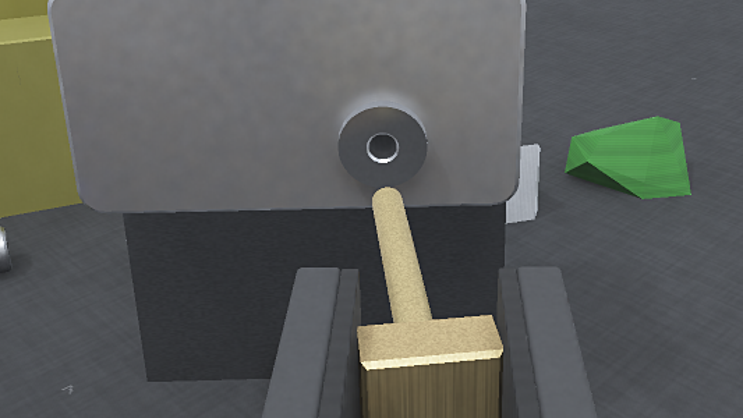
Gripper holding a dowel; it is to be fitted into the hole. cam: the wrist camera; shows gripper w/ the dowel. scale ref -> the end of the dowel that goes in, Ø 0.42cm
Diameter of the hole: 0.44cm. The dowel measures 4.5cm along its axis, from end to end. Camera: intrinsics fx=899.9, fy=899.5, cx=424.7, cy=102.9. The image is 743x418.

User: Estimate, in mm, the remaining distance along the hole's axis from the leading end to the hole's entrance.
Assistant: 17.4 mm
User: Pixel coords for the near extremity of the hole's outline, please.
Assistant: [382, 135]
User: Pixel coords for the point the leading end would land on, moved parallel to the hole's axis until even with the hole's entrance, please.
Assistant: [387, 147]
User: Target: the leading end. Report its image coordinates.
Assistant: [386, 200]
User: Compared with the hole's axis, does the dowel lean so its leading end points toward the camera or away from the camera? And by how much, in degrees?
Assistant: Away, 1 degree
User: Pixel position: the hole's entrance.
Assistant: [382, 147]
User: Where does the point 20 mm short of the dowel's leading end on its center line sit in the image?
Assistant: [403, 275]
